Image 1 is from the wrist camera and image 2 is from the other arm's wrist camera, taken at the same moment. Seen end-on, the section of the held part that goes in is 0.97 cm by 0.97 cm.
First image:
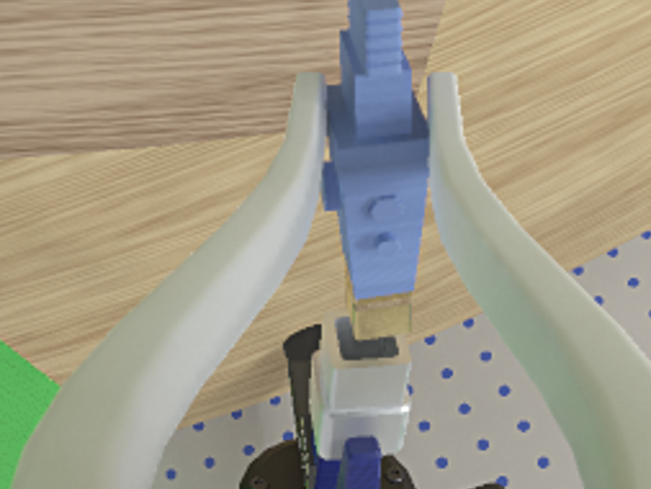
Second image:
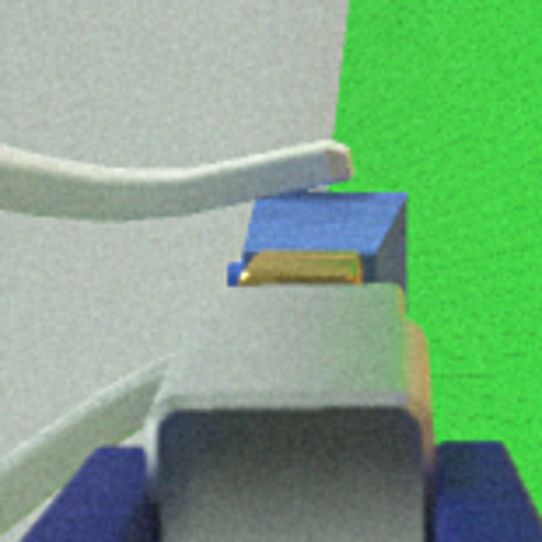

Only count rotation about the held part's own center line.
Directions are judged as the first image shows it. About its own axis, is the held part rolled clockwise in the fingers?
no
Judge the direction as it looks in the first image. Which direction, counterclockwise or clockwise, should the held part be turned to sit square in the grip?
clockwise
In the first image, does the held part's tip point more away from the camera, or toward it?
away
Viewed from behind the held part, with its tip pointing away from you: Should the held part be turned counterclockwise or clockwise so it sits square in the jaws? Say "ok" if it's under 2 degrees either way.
clockwise
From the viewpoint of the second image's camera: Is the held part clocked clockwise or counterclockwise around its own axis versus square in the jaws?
clockwise
